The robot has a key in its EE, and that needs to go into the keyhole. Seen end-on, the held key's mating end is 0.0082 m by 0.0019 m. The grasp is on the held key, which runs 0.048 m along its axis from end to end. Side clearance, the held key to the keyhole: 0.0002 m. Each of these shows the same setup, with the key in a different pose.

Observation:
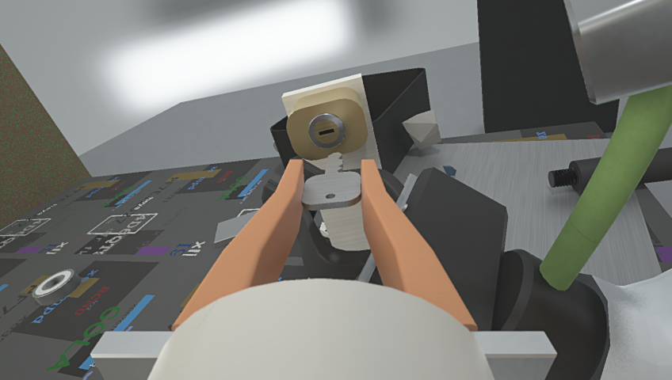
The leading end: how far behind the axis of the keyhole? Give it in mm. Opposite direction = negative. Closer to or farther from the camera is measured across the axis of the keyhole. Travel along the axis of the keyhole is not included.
+4

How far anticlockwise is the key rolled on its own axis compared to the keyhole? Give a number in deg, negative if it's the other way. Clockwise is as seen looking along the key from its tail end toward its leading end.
-5.7

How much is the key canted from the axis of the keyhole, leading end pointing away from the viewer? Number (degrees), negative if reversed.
-0.7

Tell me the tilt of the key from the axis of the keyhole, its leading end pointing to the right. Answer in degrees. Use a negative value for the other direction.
+1.9

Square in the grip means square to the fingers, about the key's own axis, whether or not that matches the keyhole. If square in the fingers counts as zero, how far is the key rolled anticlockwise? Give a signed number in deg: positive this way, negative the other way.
+8.8

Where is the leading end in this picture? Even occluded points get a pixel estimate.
(336, 154)

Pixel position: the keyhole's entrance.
(326, 131)

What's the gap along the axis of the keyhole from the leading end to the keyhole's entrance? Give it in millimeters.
21 mm

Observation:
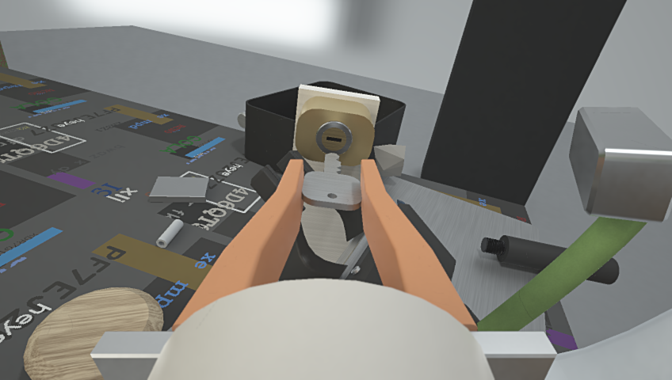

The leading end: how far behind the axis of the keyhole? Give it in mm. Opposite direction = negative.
0

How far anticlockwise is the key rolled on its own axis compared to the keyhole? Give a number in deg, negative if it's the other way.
0.0

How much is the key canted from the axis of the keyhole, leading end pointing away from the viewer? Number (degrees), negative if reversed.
0.0

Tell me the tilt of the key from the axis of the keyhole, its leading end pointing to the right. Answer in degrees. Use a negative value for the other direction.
-0.2

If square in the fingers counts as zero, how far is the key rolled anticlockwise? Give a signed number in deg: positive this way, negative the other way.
-8.8

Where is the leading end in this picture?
(333, 154)

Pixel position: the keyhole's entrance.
(334, 139)

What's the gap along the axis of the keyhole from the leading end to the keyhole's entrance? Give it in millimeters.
21 mm

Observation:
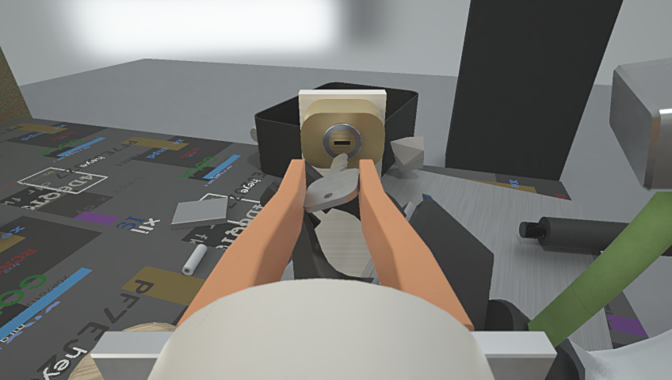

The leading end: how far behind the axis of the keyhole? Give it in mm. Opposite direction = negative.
+4

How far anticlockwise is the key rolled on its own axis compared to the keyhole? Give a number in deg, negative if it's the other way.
+23.0

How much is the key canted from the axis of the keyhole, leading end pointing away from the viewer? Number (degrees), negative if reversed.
+0.6

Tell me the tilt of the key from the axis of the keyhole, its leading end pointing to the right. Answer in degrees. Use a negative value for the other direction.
+7.4

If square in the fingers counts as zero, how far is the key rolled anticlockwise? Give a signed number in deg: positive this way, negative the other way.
+23.0

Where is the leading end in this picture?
(342, 155)

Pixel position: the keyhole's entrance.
(342, 142)

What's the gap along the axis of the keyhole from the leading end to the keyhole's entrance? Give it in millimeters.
8 mm
